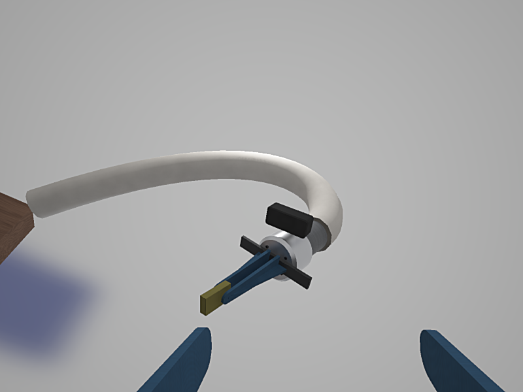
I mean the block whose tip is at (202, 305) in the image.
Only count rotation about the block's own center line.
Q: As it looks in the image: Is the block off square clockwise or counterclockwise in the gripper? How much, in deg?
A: Counterclockwise, 10°
